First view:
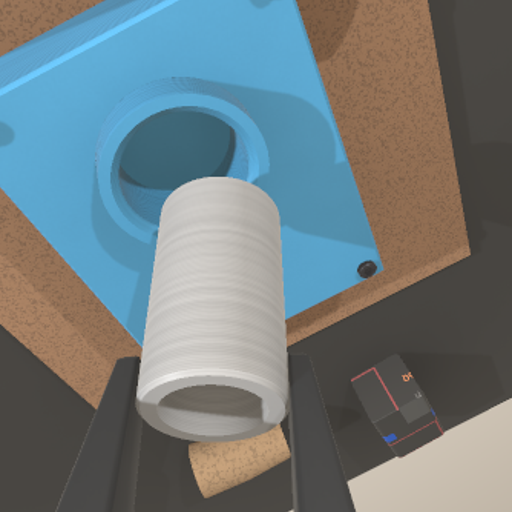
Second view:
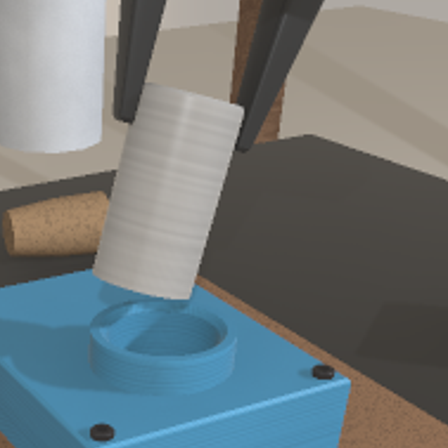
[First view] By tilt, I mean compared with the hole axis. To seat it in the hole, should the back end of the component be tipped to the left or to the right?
right

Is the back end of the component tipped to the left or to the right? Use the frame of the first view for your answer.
left

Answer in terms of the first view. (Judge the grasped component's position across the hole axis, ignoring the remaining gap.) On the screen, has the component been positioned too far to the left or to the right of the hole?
It has been positioned too far to the right.

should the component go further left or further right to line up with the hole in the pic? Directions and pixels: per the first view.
further left

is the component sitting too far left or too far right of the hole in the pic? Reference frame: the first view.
too far right

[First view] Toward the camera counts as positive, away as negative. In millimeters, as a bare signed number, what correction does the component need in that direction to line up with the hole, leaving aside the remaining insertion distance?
8.3

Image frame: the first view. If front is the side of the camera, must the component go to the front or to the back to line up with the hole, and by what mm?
To the front, 8.3 mm.

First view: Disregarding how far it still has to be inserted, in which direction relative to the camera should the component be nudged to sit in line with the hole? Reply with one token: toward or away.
toward

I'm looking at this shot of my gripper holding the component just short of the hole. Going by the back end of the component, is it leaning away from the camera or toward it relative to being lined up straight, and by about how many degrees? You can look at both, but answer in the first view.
Away from the camera, 7.0°

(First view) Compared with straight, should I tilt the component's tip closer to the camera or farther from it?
Farther from the camera.
